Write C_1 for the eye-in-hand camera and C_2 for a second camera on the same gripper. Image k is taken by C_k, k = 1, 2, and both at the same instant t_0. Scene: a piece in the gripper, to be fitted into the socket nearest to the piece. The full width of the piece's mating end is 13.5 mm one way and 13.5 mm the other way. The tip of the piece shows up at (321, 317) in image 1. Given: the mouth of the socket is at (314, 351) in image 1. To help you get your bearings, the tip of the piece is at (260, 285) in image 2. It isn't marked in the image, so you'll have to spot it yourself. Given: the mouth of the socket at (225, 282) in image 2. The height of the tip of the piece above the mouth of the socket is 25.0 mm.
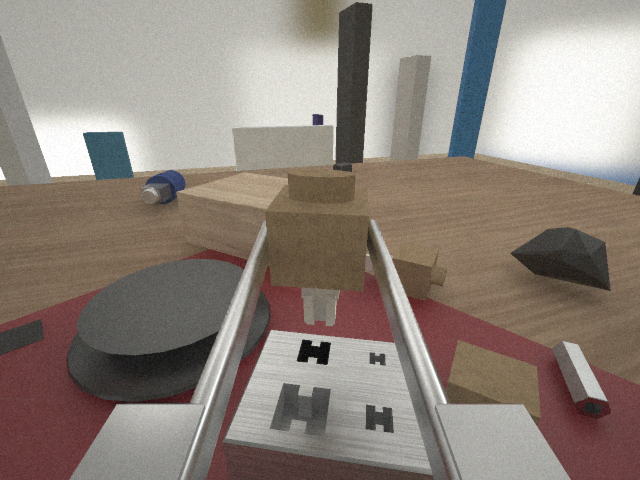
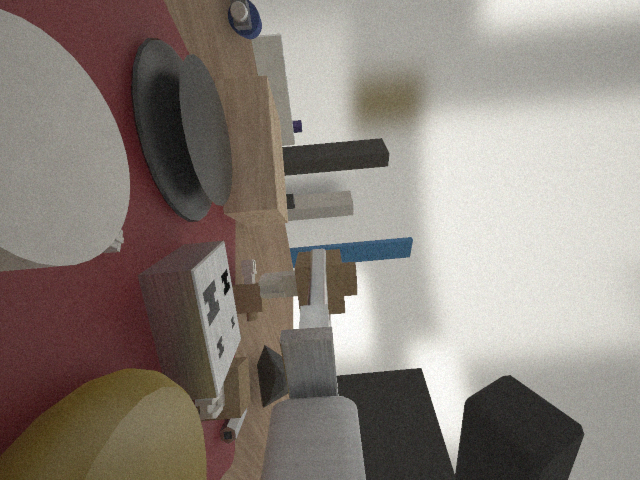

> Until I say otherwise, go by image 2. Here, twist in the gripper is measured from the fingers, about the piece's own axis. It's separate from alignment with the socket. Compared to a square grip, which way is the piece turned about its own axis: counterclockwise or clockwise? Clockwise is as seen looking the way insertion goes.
clockwise

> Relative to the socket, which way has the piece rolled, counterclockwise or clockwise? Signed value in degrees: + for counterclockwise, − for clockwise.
2

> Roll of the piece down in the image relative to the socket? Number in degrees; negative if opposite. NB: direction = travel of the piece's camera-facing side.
2

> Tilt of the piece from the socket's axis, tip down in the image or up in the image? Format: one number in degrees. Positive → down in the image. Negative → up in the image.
-1

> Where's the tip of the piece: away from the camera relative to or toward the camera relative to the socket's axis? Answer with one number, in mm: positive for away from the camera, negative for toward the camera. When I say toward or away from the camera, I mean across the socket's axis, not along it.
-2.0

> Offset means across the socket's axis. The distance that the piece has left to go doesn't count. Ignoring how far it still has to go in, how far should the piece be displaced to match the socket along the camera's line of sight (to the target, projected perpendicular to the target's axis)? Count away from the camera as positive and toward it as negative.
+2.0 mm

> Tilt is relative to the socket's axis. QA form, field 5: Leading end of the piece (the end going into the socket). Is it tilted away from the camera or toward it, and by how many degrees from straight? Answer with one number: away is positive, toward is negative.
2°

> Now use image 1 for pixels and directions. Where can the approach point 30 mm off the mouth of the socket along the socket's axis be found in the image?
(314, 302)

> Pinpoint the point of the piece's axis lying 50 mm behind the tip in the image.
(321, 216)

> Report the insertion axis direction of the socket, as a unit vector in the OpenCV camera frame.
[-0.01, 0.91, 0.42]

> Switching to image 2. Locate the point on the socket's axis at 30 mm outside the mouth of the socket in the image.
(267, 278)

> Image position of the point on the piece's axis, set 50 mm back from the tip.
(331, 280)

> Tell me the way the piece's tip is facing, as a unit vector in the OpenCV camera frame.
[-1.00, 0.08, 0.03]

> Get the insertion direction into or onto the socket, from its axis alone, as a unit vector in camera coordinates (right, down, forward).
[-1.00, 0.09, 0.00]

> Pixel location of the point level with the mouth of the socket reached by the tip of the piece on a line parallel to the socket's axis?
(225, 289)

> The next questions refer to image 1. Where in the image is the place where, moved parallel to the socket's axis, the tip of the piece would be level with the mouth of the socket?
(320, 357)

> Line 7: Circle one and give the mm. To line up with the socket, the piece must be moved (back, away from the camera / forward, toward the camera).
Back, away from the camera, 4.2 mm

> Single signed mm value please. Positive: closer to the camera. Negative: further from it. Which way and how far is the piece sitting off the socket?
4.2
